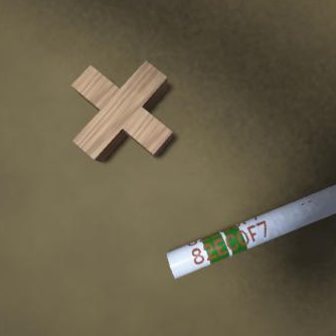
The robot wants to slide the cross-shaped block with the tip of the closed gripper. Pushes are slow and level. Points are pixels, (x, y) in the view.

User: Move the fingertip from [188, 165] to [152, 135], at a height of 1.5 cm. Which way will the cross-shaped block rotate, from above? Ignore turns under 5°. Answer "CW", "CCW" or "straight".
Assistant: straight
